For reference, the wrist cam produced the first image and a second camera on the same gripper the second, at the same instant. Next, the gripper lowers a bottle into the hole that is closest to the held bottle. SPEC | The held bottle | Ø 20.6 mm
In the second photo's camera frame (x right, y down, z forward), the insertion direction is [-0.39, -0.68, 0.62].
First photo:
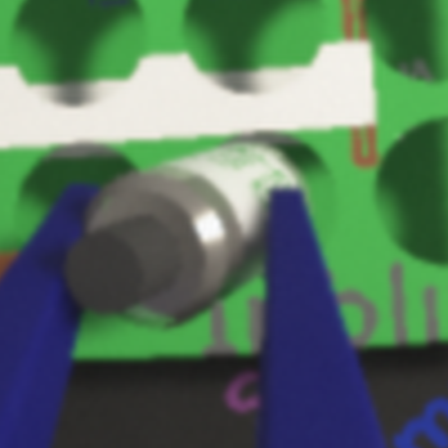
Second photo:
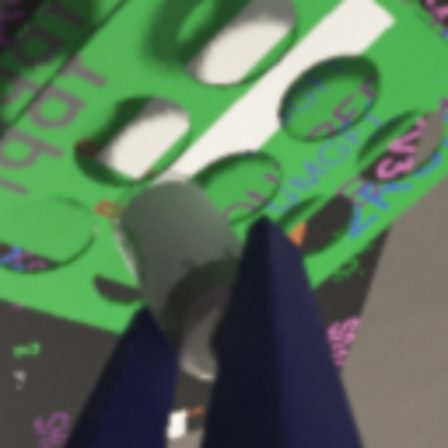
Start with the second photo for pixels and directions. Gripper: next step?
Swing the bottle's tail end 6 degrees to the left and 17 degrees away from the viewer, pivoting on its leading end. Then slide it straight in.
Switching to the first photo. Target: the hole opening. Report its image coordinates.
[263, 204]
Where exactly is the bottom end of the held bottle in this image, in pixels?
[253, 204]
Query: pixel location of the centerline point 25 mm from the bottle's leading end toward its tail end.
[198, 229]
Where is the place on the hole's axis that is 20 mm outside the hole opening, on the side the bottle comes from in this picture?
[253, 197]
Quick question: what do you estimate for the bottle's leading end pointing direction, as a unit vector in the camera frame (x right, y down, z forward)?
[0.27, -0.02, 0.96]
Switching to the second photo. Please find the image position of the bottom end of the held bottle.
[156, 210]
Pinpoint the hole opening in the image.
[133, 143]
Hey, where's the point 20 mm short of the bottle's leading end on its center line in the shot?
[188, 262]
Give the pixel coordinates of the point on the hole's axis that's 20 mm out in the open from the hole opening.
[159, 207]
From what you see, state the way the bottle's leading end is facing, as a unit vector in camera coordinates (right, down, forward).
[-0.43, -0.43, 0.79]
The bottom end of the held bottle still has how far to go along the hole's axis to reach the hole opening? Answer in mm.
21 mm
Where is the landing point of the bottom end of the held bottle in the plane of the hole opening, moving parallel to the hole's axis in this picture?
[129, 141]
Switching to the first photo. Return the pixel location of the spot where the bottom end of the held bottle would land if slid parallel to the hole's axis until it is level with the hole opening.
[264, 210]
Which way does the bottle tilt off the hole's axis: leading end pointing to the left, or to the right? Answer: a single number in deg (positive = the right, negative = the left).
13
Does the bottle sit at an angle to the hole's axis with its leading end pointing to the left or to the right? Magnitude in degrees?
13 degrees right
